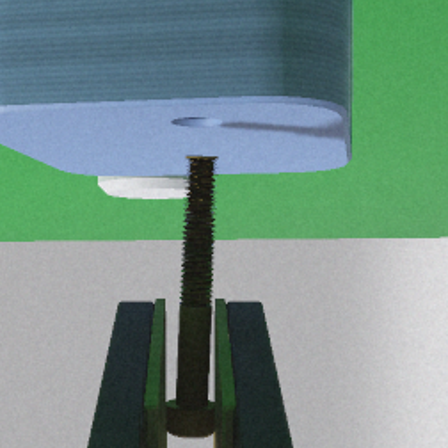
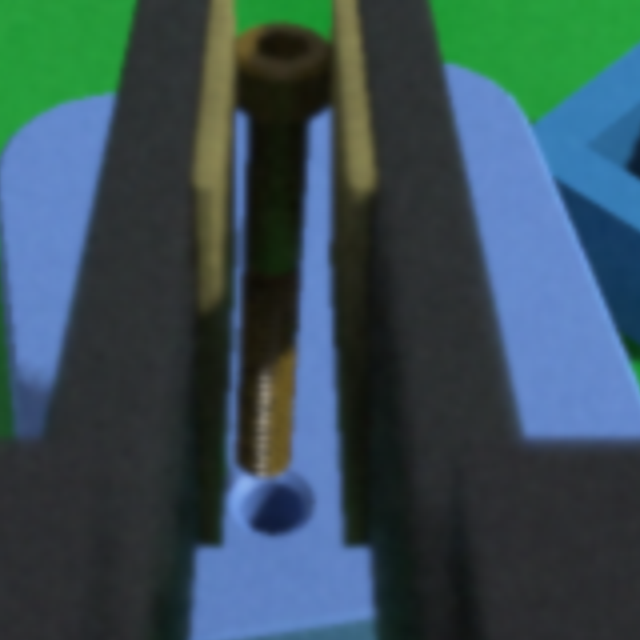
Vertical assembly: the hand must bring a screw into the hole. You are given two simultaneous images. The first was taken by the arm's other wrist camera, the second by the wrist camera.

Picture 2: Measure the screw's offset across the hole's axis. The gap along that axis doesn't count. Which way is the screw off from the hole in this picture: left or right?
left
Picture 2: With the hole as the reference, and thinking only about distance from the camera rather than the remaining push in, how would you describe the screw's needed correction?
Closer to the camera
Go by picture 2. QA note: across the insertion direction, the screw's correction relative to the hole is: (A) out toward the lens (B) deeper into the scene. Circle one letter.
A
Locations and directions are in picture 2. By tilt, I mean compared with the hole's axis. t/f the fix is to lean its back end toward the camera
true
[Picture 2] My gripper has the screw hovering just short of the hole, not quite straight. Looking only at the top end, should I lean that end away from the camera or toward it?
Toward the camera.
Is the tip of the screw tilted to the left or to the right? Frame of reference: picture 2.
The tip is tilted to the left.
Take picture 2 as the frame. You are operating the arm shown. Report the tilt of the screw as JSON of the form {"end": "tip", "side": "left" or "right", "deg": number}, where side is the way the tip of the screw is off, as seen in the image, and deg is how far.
{"end": "tip", "side": "left", "deg": 2}
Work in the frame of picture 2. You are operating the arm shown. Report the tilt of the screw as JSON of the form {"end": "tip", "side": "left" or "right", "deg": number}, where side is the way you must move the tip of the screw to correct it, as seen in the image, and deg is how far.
{"end": "tip", "side": "right", "deg": 2}
